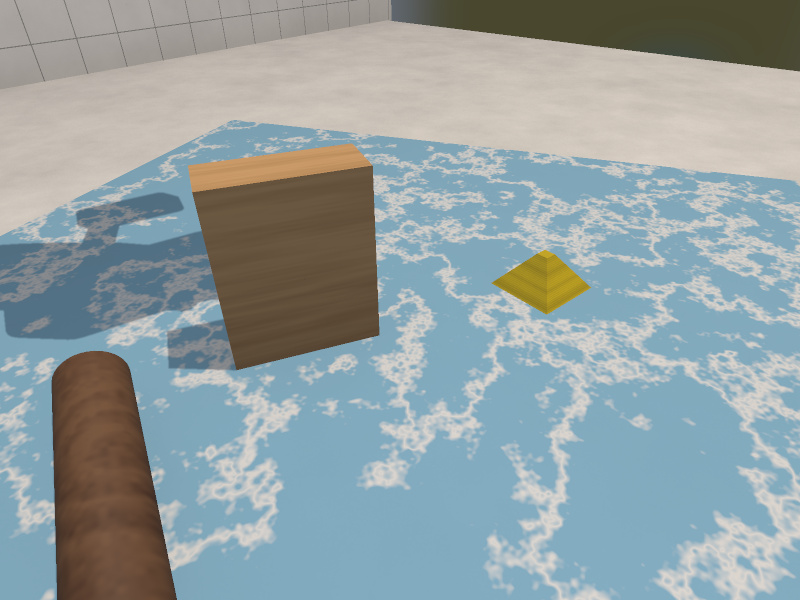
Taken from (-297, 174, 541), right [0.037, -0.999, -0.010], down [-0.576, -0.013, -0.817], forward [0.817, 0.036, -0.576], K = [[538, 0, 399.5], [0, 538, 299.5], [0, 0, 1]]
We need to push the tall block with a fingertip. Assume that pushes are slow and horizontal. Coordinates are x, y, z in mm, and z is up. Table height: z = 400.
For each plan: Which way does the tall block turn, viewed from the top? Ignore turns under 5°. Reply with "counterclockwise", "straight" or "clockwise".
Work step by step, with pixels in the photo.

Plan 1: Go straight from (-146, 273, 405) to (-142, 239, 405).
Center of mass: (293, 258)
Path: (156, 359) to (249, 352)
Looking along the push, its line passes 16 mm right of the center of mass.
Pushing on the right turns it counterclockwise.
Answer: counterclockwise
